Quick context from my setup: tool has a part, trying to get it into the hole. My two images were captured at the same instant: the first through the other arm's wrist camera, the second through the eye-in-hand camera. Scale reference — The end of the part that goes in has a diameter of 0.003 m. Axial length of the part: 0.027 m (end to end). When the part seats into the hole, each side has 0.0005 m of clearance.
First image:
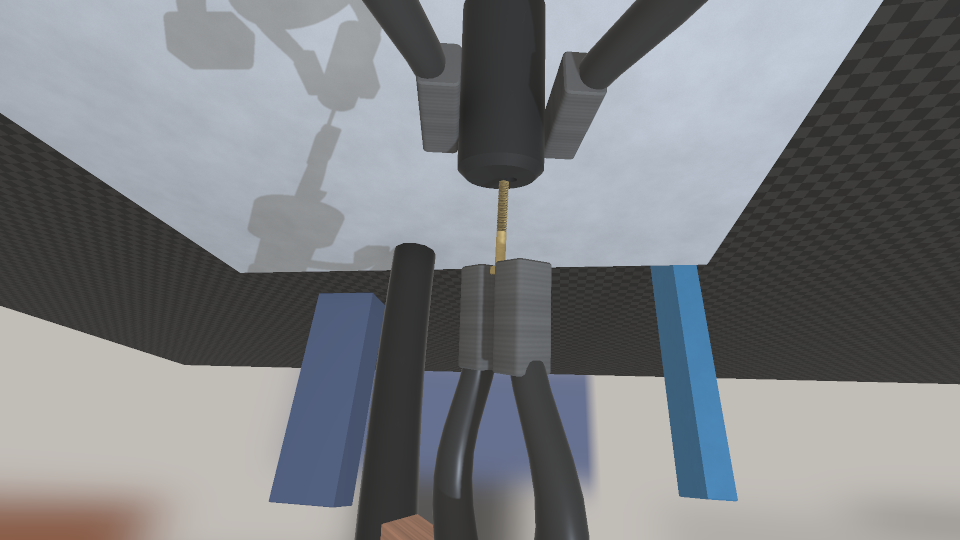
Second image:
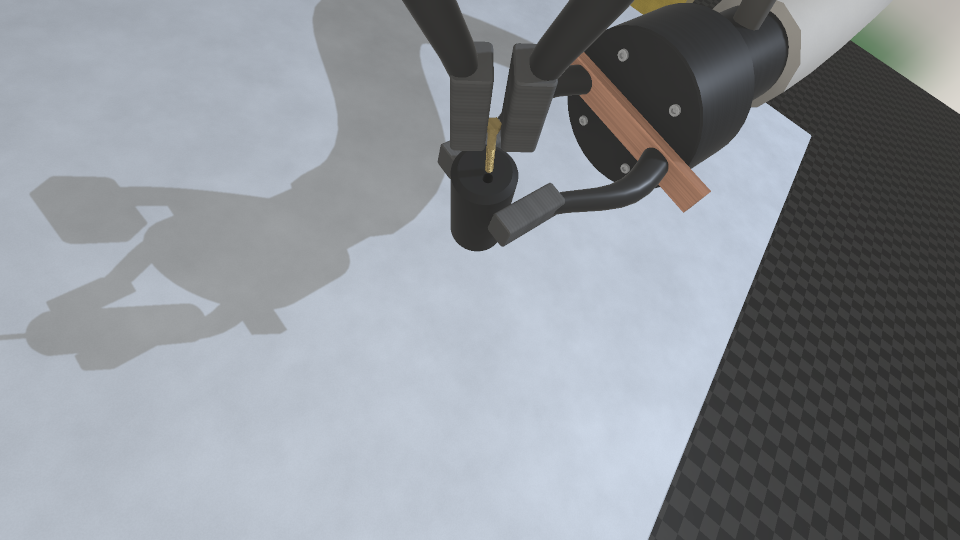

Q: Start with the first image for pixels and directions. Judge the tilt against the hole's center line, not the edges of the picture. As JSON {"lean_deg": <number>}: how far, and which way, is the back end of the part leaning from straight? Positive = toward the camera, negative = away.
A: {"lean_deg": -2}
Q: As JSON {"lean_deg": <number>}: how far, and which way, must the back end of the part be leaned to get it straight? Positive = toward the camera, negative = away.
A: {"lean_deg": 2}
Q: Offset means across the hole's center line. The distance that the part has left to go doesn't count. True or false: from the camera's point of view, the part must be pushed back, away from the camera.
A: True
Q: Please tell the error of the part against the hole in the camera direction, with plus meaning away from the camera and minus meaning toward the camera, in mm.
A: -2 mm
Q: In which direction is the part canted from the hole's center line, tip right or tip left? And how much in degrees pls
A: Right, 1°
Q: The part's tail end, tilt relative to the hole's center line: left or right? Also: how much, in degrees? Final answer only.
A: Left, 1°
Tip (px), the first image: [503, 181]
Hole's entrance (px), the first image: [510, 179]
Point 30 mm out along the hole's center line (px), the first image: [508, 280]
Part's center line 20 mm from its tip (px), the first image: [500, 250]
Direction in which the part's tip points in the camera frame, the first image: [0.05, -0.99, 0.10]
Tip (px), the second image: [489, 169]
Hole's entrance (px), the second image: [487, 178]
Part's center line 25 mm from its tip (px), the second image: [492, 127]
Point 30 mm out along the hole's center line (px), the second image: [496, 128]
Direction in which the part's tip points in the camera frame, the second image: [-0.03, 0.29, 0.96]
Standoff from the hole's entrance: 1 mm
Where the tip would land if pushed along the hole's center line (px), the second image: [488, 171]
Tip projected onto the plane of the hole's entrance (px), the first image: [504, 177]
